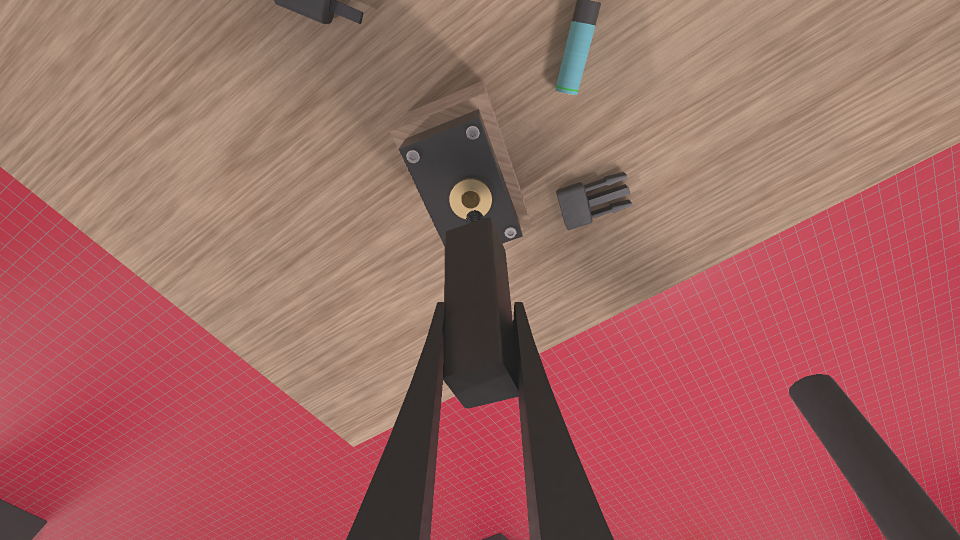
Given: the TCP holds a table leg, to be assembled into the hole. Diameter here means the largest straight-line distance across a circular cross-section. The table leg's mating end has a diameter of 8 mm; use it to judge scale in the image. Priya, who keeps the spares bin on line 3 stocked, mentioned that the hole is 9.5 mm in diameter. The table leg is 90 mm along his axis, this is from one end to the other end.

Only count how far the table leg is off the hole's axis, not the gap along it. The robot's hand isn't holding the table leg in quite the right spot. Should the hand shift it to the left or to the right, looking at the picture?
It should shift it to the left.
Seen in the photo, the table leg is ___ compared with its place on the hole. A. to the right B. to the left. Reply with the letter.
A
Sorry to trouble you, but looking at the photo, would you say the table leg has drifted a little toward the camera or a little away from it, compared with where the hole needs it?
toward
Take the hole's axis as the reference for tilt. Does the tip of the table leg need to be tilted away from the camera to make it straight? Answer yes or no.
yes
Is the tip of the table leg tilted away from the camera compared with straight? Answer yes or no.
no
